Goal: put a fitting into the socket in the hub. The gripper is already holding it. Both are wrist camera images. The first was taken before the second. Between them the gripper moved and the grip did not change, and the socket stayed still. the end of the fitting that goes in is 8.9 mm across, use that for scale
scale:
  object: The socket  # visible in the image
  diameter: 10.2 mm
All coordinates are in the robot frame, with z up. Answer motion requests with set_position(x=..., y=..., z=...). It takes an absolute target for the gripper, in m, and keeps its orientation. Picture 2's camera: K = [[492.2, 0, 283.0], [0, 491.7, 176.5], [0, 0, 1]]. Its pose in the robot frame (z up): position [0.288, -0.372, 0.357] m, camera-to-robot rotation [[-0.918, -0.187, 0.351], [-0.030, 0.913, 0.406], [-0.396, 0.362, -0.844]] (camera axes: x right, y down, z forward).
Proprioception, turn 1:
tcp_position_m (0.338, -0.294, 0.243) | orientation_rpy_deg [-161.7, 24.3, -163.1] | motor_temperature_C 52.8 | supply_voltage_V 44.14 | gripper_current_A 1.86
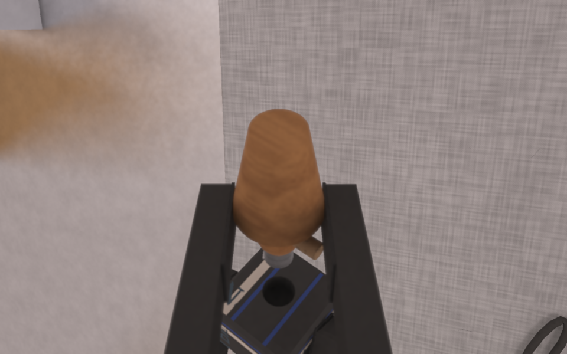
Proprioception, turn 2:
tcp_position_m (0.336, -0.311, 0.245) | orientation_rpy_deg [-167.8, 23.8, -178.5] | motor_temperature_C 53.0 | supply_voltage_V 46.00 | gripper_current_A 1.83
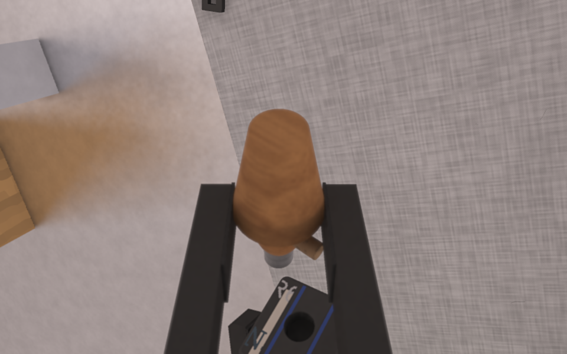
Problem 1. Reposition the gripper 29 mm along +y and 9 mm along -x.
set_position(x=0.327, y=-0.282, z=0.245)
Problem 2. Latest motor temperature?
53.0 C
